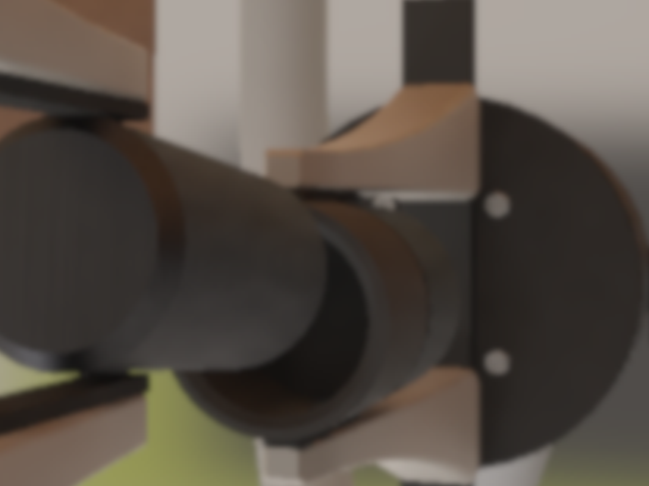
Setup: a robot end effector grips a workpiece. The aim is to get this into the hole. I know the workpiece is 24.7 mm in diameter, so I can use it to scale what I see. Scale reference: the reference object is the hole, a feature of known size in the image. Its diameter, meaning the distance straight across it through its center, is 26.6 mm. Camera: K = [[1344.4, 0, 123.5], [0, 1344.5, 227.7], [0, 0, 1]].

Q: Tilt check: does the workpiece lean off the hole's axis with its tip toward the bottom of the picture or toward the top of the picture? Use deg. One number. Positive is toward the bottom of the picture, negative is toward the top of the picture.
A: 5
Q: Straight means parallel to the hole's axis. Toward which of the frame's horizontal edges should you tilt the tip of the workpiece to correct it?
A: Toward the top edge
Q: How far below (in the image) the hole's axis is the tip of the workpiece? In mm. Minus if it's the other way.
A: -7.2
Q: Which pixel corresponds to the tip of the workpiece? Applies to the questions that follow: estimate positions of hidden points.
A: [235, 269]
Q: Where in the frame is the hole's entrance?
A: [269, 319]
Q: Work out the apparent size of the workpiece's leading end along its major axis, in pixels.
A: 163 px
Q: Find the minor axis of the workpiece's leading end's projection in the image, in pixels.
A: 153 px
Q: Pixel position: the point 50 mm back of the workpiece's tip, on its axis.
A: [57, 241]
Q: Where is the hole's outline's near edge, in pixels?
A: [365, 305]
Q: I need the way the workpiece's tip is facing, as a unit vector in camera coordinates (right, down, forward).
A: [0.41, 0.08, 0.91]
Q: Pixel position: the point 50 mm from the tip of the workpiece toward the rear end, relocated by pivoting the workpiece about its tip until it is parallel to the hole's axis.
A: [59, 287]
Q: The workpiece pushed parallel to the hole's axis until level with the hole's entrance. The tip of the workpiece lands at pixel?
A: [268, 266]
